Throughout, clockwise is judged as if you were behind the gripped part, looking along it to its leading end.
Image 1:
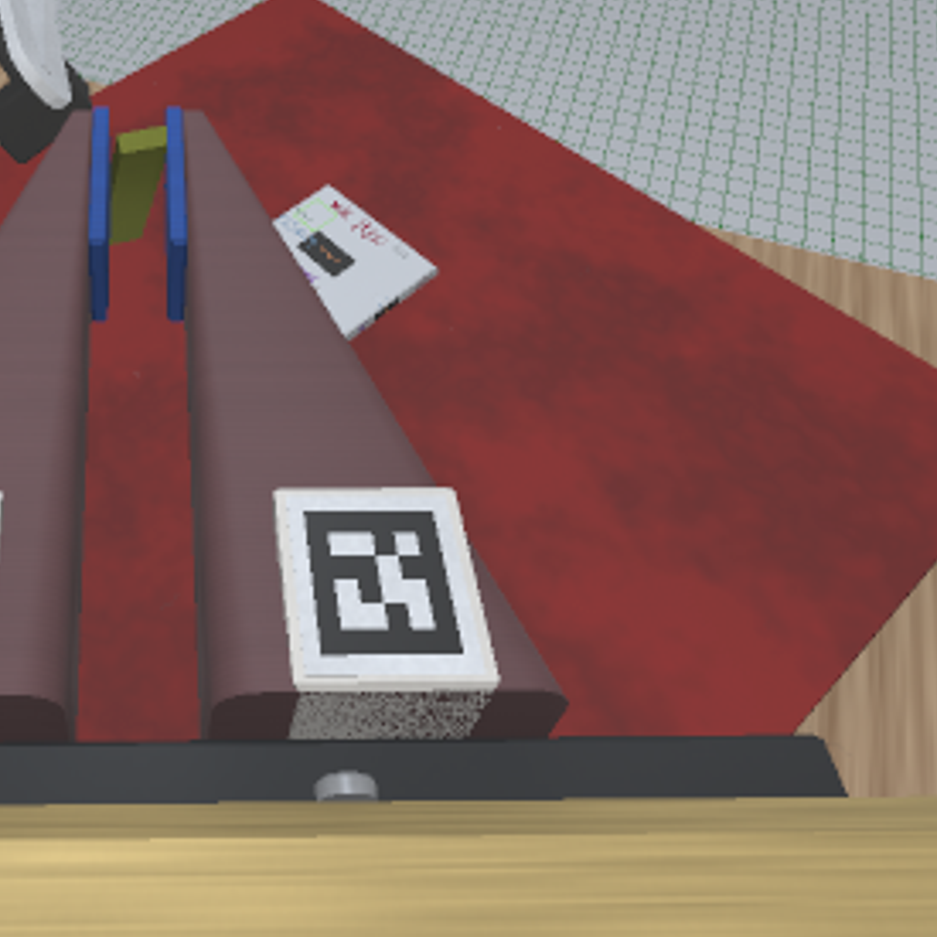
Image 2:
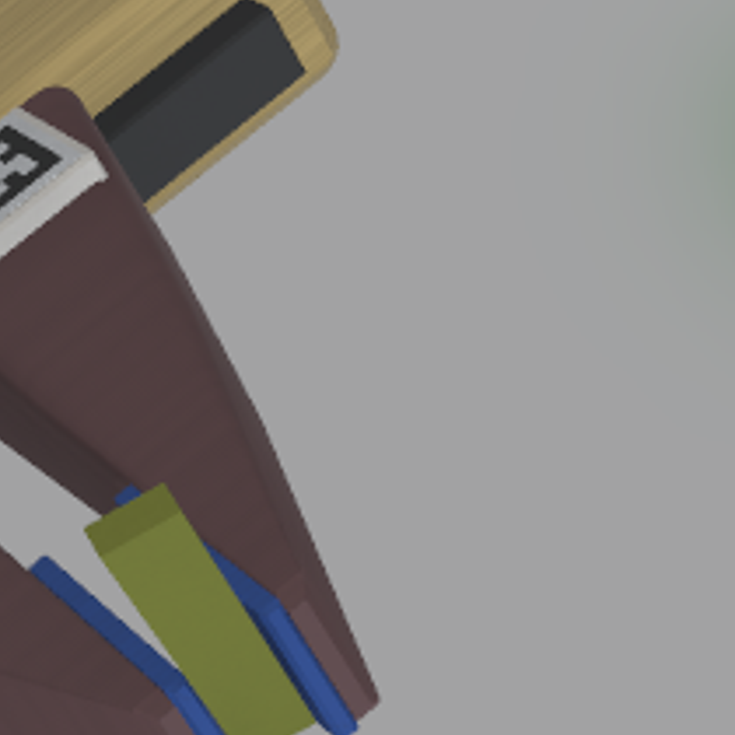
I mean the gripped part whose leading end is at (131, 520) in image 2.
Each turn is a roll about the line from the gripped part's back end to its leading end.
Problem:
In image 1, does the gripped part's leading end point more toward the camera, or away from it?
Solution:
away
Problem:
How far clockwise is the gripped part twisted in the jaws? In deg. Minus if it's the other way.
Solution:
-13
